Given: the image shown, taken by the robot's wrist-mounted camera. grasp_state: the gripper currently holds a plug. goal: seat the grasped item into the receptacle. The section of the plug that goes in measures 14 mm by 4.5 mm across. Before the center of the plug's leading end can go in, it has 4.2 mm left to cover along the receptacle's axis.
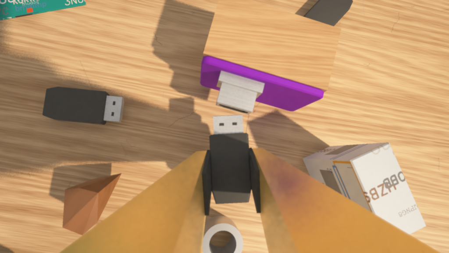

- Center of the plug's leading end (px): (227, 116)
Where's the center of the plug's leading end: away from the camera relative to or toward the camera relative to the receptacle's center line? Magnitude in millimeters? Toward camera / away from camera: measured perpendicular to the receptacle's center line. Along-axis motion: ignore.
Hard to tell from this view: probably between 7.0 mm toward and 4.0 mm away. A closer look or another angle would help.
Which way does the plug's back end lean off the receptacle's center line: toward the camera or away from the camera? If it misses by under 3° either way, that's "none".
none
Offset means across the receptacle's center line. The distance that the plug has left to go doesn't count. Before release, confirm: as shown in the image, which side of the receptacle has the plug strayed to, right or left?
Left
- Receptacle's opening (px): (233, 108)
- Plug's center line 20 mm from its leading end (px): (229, 157)
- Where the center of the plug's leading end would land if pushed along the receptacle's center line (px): (229, 107)
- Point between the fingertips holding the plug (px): (230, 165)
